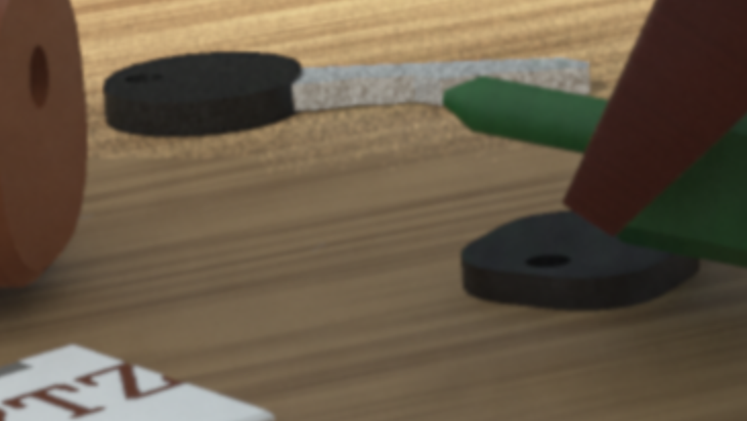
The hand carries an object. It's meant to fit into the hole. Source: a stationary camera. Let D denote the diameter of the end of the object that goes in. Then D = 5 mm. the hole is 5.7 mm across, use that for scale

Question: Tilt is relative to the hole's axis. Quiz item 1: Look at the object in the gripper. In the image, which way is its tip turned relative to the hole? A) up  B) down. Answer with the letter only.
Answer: A
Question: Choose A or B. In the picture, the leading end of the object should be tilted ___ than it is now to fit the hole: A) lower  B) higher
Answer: A
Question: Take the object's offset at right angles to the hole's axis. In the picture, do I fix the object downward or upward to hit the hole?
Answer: Fix it upward in the picture.
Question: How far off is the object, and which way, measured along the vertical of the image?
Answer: 2.3 mm toward the bottom
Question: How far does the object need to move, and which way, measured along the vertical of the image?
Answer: 2.3 mm toward the top
